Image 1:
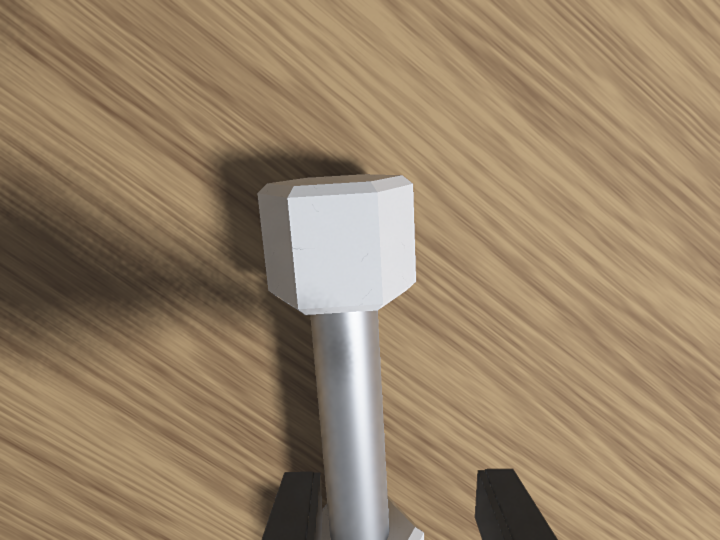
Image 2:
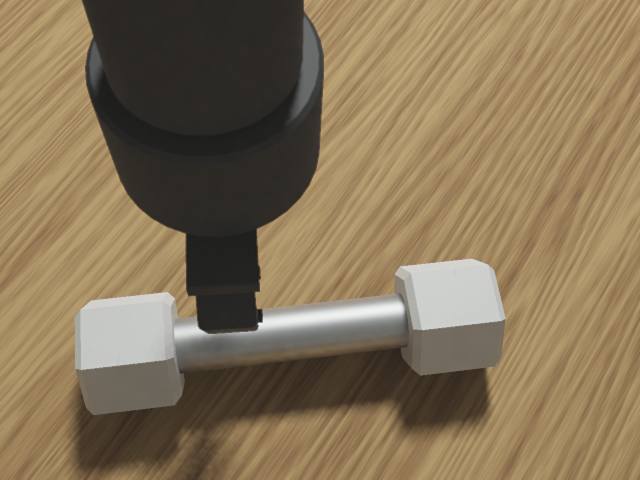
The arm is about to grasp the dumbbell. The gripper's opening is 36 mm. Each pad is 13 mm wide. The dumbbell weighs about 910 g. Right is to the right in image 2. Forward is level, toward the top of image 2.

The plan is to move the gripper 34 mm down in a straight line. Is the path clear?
Yes.
